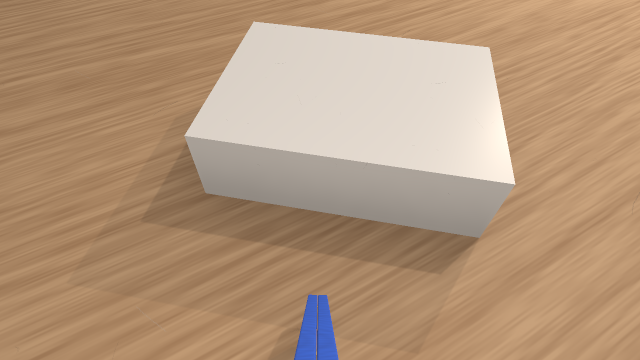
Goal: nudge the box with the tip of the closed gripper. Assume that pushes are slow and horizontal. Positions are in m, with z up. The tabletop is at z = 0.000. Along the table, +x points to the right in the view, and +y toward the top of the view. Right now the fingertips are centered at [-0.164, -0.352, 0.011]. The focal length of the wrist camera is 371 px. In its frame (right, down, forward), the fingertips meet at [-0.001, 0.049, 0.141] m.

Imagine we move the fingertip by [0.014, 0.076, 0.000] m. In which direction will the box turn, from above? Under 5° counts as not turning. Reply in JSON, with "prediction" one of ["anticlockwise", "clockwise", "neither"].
{"prediction": "neither"}

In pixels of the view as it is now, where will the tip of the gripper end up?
[344, 161]
